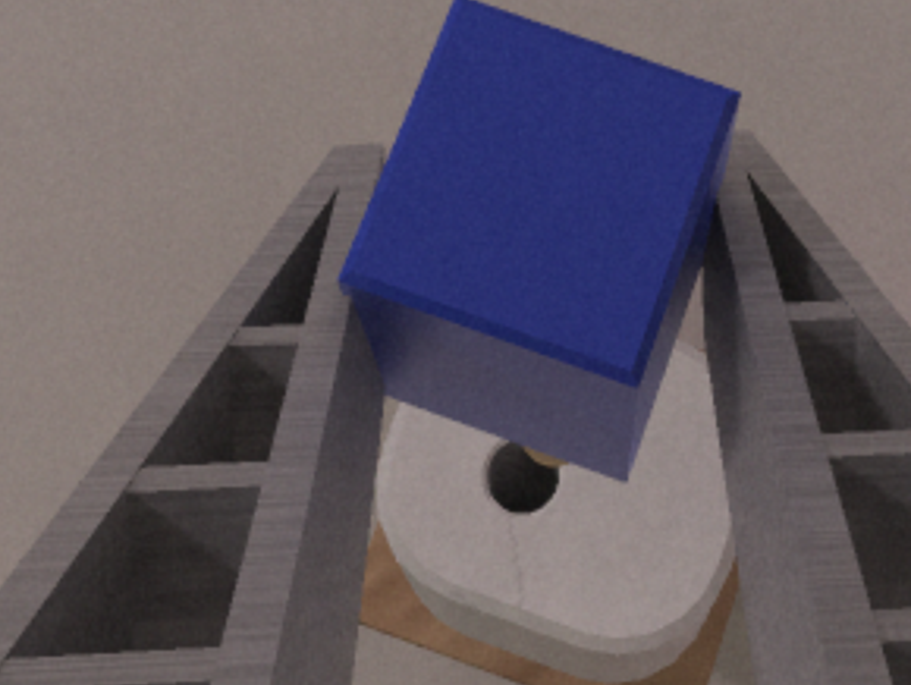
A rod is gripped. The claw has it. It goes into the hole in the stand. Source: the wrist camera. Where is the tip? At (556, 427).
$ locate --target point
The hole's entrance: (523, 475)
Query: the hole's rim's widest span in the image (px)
76 px

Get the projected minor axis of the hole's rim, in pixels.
71 px

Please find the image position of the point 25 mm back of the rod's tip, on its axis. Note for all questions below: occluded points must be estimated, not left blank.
(552, 354)

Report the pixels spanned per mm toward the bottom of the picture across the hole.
13.7

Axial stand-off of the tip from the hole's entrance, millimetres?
Hard to tell when looking along the axis: probably 13 to 33 mm. A look from the side would settle it.

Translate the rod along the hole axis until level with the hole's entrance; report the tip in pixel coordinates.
(558, 482)

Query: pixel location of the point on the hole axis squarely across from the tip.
(516, 419)

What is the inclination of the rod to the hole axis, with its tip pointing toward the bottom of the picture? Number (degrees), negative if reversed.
0.0

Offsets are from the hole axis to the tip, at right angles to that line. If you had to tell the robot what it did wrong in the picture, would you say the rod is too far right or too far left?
I'd say it's too far right.
